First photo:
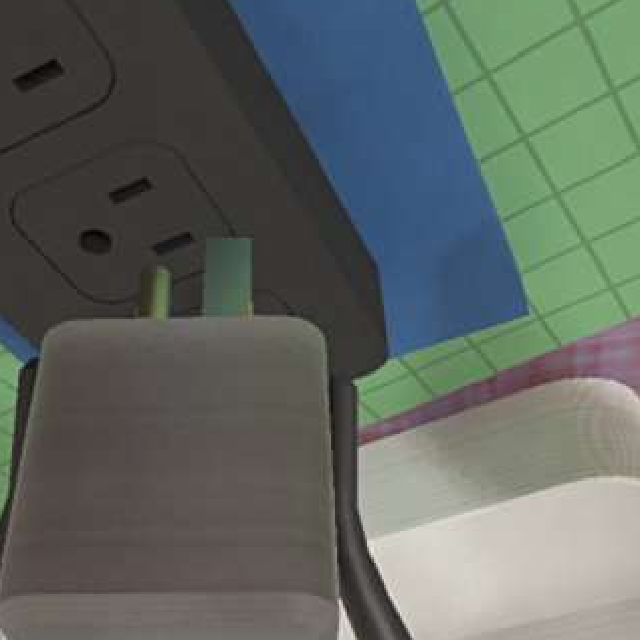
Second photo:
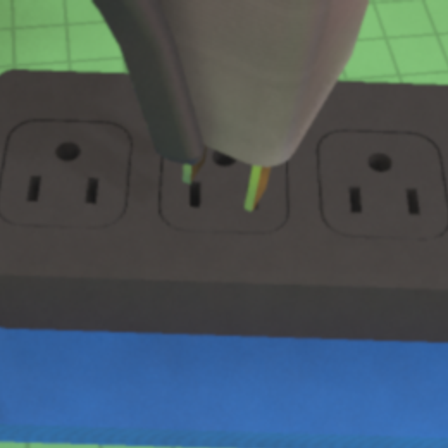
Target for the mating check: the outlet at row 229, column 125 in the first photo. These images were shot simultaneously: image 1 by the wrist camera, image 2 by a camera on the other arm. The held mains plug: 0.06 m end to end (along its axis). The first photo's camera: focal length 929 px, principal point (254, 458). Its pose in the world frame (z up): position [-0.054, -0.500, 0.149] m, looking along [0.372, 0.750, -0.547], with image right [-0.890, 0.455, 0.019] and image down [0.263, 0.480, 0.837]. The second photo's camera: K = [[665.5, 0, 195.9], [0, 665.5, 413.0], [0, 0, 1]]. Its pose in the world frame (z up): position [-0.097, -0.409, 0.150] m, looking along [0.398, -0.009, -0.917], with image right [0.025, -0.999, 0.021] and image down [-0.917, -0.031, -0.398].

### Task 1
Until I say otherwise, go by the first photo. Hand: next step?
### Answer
Swing the held mains plug's tail end 2 degrees further from the camera, pivoting on its tip. Twist it 25 degrees anticlockwise, as seen from its tail end. Move the held mains plug 11.1 mm to the left and 9.1 mm further from the camera. Then push it straight in.
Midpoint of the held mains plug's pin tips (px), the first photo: (196, 275)
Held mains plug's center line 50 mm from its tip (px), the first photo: (177, 581)
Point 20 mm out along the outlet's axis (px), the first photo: (117, 323)
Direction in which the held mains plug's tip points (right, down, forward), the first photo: [0.01, -0.81, 0.58]
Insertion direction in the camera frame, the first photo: [-0.02, -0.84, 0.55]
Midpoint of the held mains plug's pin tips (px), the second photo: (235, 167)
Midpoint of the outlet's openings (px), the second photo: (224, 177)
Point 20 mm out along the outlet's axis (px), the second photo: (230, 102)
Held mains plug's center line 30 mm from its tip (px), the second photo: (261, 19)
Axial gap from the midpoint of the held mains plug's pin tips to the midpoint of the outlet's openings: 17.8 mm
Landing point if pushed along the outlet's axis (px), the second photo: (229, 229)
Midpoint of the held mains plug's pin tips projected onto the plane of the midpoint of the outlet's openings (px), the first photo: (198, 191)
